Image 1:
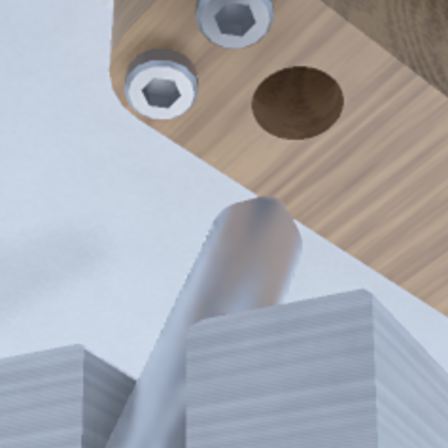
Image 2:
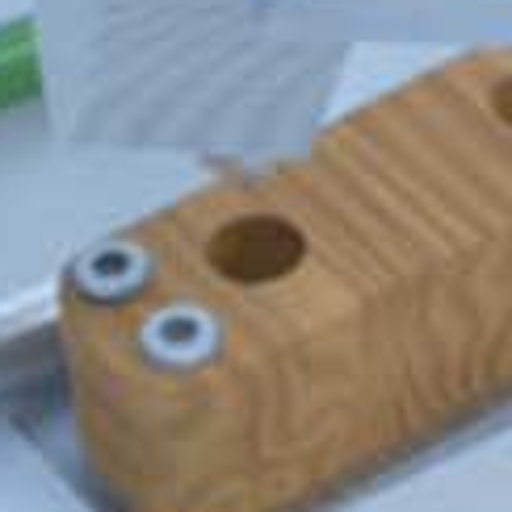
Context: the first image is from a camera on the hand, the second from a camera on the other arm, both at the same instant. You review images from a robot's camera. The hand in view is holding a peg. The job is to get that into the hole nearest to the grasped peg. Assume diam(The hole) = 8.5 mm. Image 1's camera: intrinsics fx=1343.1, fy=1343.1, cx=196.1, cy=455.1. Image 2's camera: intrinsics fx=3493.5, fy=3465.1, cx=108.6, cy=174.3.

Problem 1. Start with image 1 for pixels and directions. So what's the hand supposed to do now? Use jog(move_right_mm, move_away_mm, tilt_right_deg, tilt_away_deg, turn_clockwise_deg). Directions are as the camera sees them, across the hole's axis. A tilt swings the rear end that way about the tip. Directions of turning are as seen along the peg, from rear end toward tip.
jog(3.1, -1.6, 13, 13, 0)
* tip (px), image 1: (268,213)
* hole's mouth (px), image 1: (297,104)
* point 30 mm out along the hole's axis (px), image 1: (312,351)
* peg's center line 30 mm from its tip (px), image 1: (177,427)
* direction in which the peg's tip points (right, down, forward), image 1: [0.26, -0.64, 0.72]
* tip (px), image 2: (256,164)
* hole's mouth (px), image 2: (255,249)
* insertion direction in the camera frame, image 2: [0.10, 0.74, 0.66]
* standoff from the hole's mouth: 12 mm
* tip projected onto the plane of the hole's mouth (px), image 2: (267,276)
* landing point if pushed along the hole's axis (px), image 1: (265,120)
